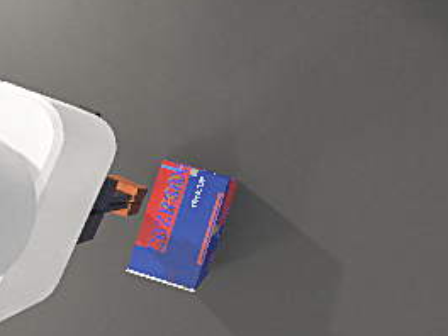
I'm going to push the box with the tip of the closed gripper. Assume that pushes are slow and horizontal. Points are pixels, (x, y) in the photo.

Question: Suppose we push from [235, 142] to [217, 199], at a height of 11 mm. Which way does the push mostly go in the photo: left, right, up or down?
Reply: down

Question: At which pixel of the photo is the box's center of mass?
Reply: [188, 220]

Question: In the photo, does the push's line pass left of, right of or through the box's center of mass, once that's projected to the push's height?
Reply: Right of it

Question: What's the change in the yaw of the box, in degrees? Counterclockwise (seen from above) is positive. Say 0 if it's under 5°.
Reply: -9
